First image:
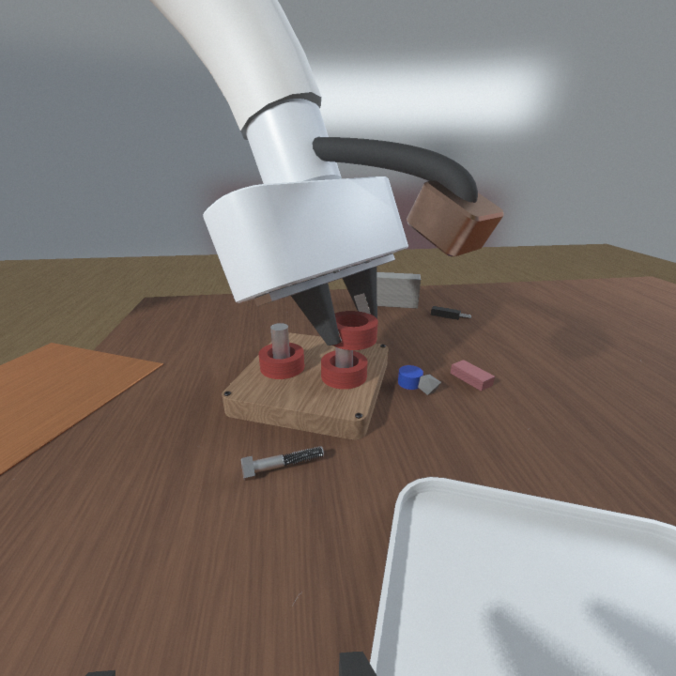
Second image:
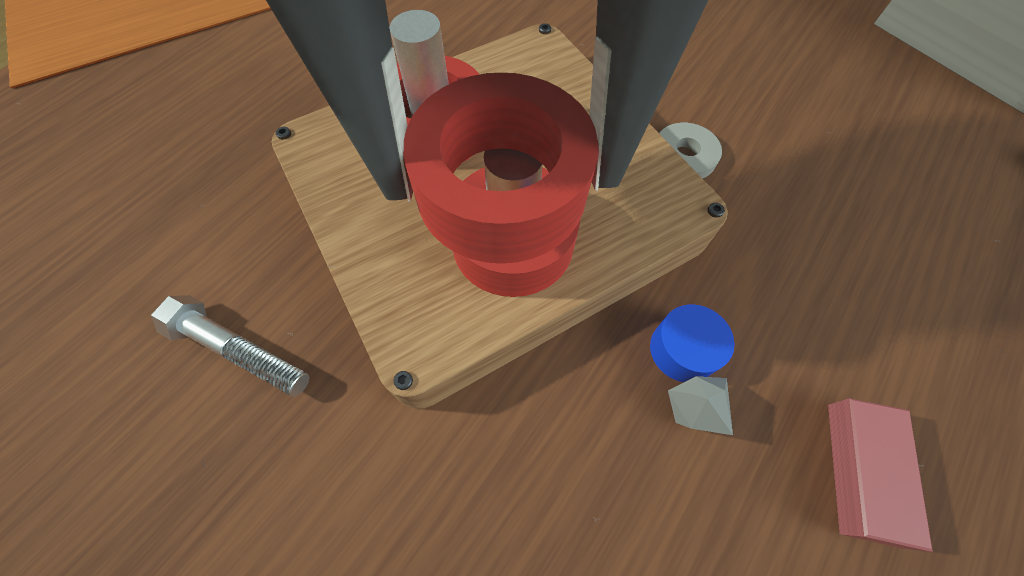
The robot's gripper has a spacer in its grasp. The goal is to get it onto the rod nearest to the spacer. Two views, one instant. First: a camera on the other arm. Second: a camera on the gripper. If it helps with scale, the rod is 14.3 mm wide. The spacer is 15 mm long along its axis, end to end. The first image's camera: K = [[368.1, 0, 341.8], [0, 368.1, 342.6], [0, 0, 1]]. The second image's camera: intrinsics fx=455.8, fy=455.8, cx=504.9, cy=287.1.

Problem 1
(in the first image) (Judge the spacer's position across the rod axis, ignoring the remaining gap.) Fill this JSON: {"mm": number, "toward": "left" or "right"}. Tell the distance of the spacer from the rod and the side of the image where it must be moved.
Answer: {"mm": 5.7, "toward": "left"}

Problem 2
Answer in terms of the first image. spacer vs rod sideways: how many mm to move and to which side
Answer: 5.7 mm, left

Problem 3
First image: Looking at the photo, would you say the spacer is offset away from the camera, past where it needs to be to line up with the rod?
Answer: No

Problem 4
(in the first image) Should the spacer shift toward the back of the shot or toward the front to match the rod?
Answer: Toward the back

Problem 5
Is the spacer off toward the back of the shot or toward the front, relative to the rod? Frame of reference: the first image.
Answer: Toward the front
